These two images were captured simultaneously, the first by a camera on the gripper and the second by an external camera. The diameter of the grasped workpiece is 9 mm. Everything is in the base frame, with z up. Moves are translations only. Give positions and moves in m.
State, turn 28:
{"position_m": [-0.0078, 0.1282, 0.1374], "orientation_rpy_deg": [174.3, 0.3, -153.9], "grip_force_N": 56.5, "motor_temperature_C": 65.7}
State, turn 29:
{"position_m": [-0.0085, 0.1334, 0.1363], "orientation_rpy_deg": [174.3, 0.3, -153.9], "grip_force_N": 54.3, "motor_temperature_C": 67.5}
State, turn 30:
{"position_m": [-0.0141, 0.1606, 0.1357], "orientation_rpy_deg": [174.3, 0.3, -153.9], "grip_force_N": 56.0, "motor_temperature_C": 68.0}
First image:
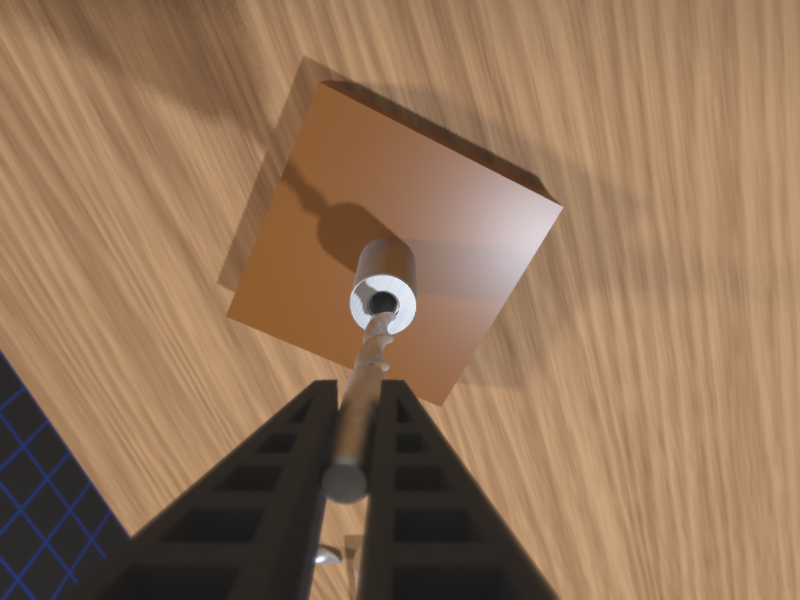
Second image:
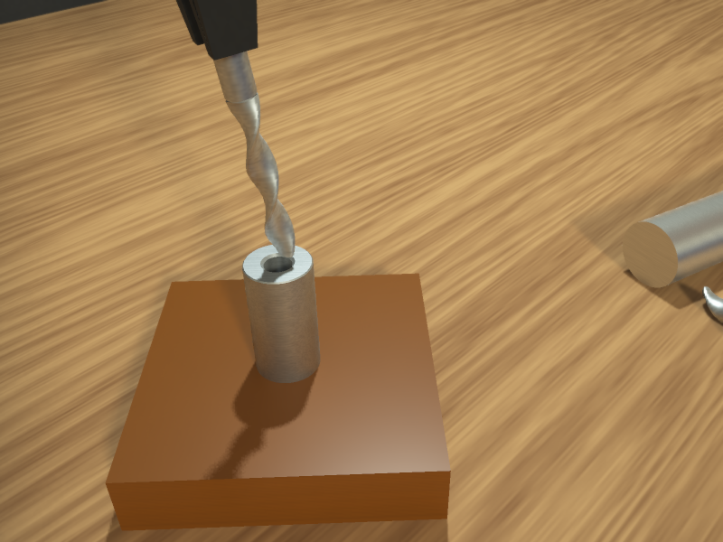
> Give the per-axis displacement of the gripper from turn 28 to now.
[-0.0063, 0.0324, -0.0017]
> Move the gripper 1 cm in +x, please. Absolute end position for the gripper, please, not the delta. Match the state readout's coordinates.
[-0.0041, 0.1606, 0.1357]
